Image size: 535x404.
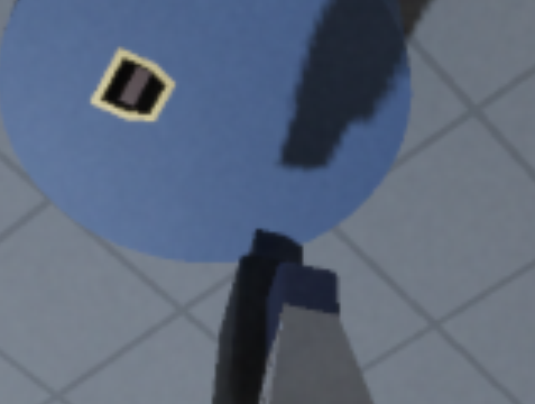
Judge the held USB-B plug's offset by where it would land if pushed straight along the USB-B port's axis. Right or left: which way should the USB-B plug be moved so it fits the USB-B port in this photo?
left
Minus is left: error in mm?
22.1 mm
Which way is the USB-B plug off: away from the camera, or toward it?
away
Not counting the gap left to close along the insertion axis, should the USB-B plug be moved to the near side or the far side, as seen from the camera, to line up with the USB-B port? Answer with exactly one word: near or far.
near
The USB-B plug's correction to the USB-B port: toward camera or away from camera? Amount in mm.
Toward camera, 19.0 mm.
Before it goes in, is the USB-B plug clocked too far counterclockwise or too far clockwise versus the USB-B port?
counterclockwise
